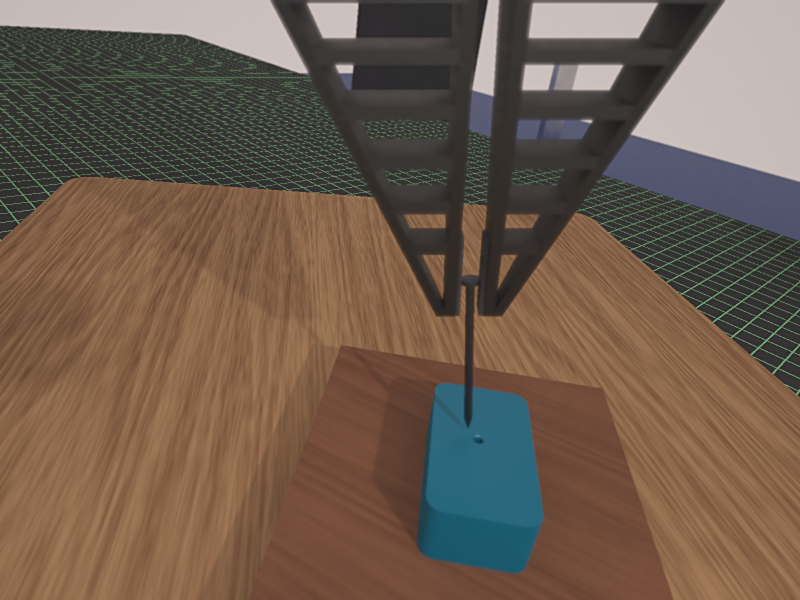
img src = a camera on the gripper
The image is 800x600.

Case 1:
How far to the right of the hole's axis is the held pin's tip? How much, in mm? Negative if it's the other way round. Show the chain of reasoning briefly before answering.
Bottom at (467, 428), hole at (478, 439)
Gap along the axis ≈ 1.2 mm
Pushed straight in, it lands at (467, 431)
Its miss has a component of 12.8 px to the left
Scale that way ≈ 4.29 px/mm
Offset = 12.8 / 4.29 = 3.0 mm
Answer: -3.0

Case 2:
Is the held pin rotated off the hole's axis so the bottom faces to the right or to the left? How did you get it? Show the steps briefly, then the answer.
Bottom at (467, 428)
30 mm back along its center line: (469, 316)
If it were straight, that would be at (493, 320)
The difference has a component of 24.3 px to the left
At about 4.72 px/mm, that's 24.3 / 4.72 = 5.1 mm
Its tail end leans asin(5.1 / 30) = 10° that way, so its bottom points to the right
Answer: Right

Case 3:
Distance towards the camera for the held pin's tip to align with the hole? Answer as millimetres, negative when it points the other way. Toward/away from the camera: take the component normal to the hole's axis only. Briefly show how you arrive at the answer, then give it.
Bottom at (467, 428), hole at (478, 439)
Gap along the axis ≈ 1.2 mm
Pushed straight in, it lands at (467, 431)
Its miss has a component of 4.2 px further from the camera
Scale that way ≈ 2.77 px/mm
Offset = 4.2 / 2.77 = 1.5 mm
Answer: 1.5

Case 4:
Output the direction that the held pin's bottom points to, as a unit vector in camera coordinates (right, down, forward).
[0.04, 0.90, 0.44]
